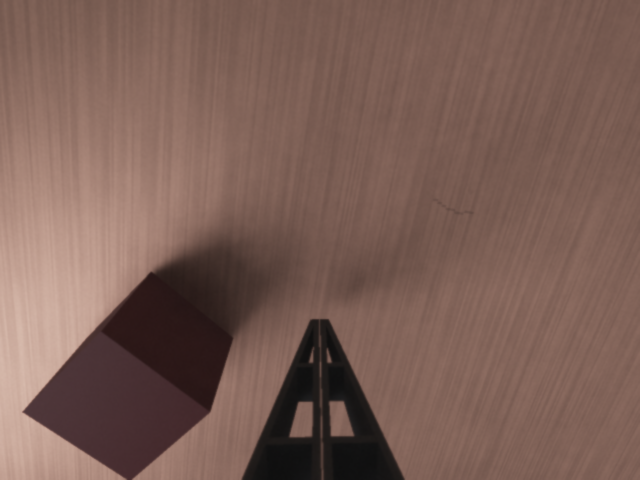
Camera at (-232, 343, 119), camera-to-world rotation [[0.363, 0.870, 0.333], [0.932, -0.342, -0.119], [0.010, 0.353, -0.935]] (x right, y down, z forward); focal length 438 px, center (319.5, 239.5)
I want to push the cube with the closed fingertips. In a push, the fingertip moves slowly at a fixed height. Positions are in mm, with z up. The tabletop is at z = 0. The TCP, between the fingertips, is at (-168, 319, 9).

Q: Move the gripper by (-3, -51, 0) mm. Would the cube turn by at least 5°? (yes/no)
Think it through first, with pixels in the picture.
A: The push goes from (319, 327) to (158, 371).
In the picture, it goes mostly left.
The center of mass is at (141, 370). Projected to the push's height, it's at (149, 355).
The push's line passes below the center of mass.
Pushing left, below the center of mass, turns it clockwise.
Answer: yes
